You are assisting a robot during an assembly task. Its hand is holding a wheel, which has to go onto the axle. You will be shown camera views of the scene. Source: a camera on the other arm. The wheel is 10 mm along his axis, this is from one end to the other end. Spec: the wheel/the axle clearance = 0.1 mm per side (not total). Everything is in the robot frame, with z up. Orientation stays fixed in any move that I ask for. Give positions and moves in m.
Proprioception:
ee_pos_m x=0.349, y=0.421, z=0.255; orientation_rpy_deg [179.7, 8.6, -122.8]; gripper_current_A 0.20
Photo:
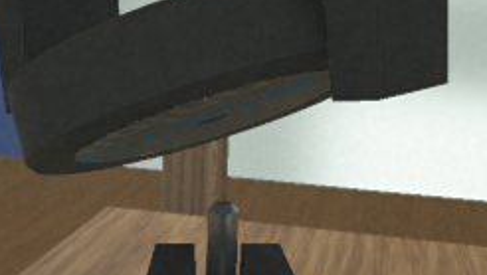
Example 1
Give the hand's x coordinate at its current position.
0.349
